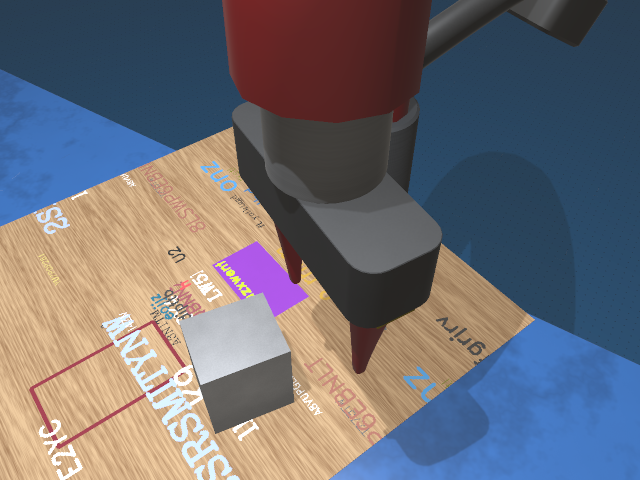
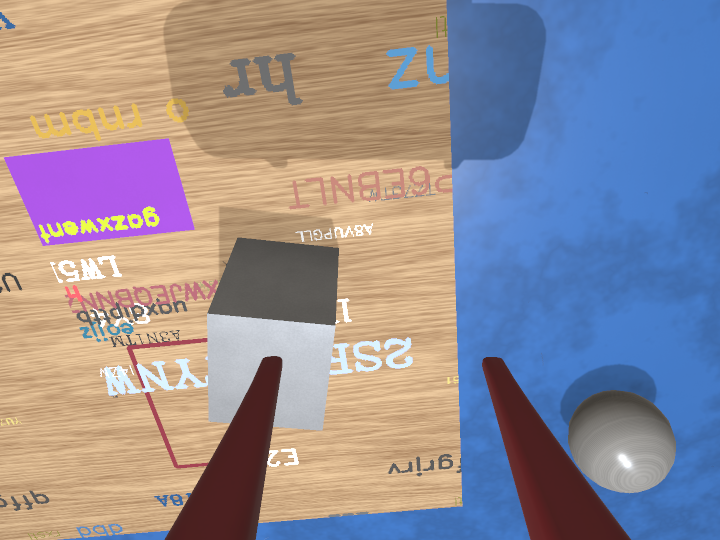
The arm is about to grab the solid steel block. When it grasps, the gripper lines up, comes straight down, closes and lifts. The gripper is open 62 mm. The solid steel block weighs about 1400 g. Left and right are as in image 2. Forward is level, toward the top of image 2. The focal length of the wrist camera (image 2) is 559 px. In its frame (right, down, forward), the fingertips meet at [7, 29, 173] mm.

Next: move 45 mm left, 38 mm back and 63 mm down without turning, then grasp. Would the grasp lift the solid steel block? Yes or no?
Yes

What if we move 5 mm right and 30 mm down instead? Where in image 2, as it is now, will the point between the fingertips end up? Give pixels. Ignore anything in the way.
[392, 308]

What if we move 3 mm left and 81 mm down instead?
[367, 243]

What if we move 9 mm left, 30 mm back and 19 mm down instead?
[353, 394]

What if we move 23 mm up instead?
[386, 415]
